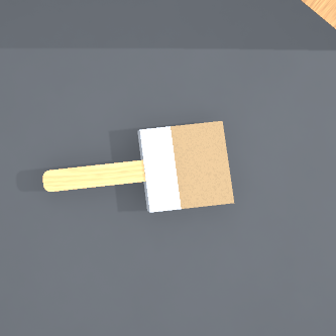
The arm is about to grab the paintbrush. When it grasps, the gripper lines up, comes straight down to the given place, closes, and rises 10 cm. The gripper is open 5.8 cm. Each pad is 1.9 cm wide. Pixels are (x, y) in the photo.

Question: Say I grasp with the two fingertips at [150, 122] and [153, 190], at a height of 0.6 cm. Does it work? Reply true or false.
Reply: false
